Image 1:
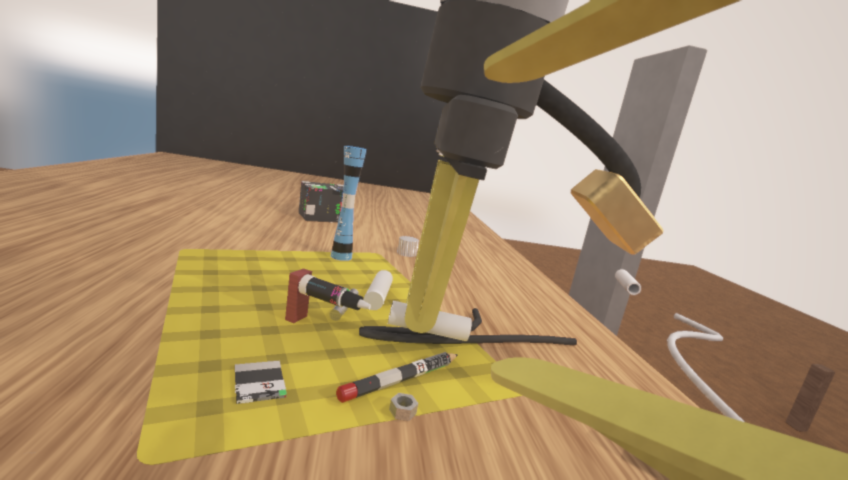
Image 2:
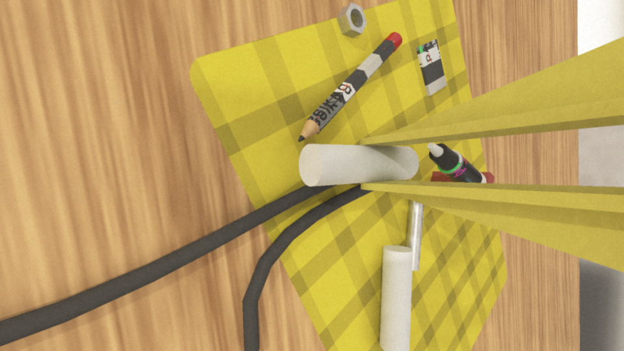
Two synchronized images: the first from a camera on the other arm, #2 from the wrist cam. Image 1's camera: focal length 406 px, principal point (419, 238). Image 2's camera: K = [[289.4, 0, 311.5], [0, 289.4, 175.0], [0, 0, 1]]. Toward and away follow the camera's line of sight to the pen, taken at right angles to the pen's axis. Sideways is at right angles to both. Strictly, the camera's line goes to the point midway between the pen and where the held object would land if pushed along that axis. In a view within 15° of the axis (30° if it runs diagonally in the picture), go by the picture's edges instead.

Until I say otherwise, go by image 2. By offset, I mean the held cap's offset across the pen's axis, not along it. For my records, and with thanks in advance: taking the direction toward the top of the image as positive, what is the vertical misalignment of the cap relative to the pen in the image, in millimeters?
-14.0 mm
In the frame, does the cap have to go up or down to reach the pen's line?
It has to go up in the frame.
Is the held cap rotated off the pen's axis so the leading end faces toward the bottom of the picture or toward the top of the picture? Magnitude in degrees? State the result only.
up, 22°
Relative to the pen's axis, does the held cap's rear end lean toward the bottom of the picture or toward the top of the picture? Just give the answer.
down
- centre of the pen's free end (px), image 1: (369, 307)
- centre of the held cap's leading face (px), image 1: (390, 312)
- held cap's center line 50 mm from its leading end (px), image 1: (460, 327)
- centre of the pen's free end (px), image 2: (430, 145)
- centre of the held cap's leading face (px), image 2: (405, 163)
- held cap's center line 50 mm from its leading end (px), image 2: (321, 164)
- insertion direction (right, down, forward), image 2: [0.73, 0.36, 0.58]
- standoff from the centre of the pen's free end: 9.4 mm
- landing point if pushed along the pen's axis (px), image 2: (415, 170)
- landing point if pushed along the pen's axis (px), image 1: (378, 307)
